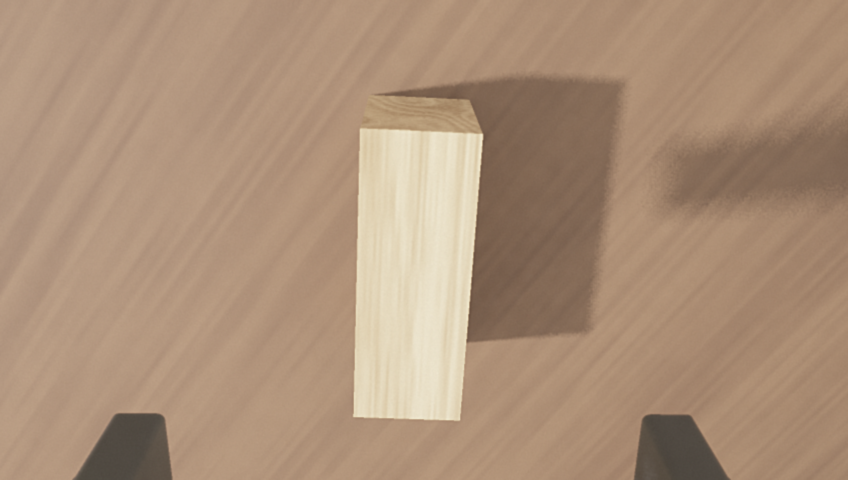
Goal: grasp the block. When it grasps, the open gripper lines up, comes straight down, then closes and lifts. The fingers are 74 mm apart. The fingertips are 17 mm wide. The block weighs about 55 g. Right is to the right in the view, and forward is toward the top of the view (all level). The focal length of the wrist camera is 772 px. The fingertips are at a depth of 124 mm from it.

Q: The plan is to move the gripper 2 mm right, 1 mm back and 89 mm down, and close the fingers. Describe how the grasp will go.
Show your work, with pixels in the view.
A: Open fingertips: (275, 257) and (551, 259)
Their height above the table: 25 mm
Way in: clear.
The fingers overlap it by 17 mm from their tips.
Width at the pads: 28 mm
Once gripped, the pads press on it head-on.
Weight: about 55 g
Center of mass: (413, 253), 1 mm horizontally from the middle of where it's gripped
The pads can hold that.
Answer: It's held firmly, and lifts cleanly.

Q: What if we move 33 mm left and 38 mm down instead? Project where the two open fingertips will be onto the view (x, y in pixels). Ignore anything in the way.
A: (63, 350) and (426, 351)

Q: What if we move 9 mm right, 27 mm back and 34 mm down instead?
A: (272, 468) and (619, 468)
